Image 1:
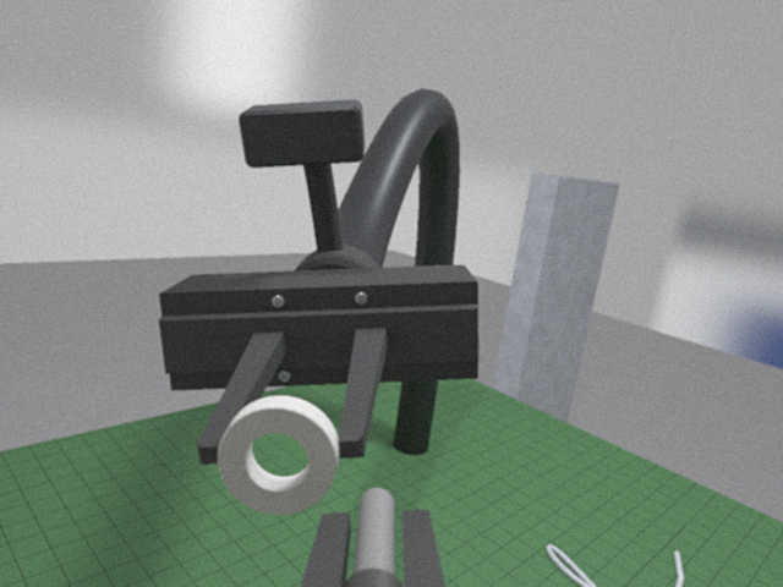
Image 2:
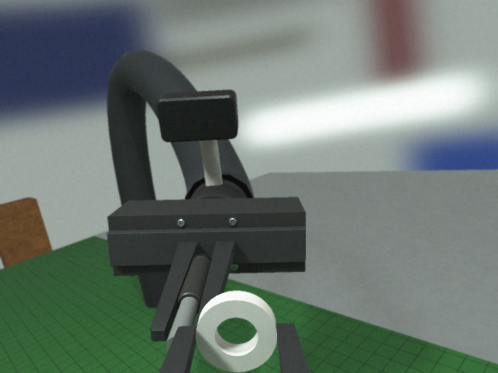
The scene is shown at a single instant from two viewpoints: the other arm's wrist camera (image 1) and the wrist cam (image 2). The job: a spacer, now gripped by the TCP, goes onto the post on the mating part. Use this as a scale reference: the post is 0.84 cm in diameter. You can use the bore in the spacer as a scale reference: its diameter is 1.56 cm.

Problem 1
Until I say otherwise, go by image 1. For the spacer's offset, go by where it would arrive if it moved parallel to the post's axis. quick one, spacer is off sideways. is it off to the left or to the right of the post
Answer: to the left
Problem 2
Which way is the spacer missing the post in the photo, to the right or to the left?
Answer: It's missing it to the left.
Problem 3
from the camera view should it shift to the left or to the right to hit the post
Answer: to the right
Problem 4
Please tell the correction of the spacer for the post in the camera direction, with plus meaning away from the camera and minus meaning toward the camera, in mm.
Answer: +4.2 mm
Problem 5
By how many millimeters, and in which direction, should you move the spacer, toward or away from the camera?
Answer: 4.2 mm away from the camera
